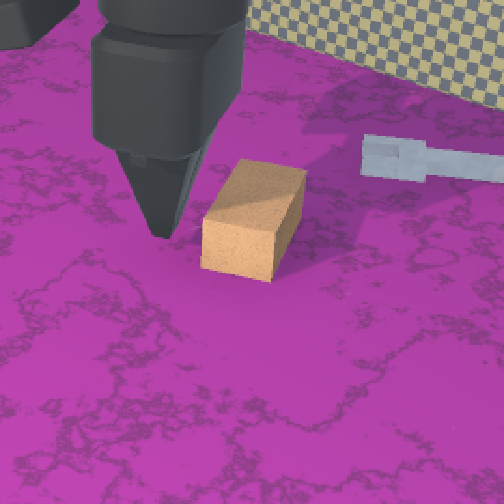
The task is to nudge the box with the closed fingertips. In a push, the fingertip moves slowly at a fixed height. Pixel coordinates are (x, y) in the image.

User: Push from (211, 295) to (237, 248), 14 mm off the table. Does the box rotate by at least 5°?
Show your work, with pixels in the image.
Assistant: In the image, it goes mostly up.
The center of mass is at (255, 217).
The push's line passes through the center of mass.
Pushing up, through the center of mass, slides it with almost no turn.
Answer: No
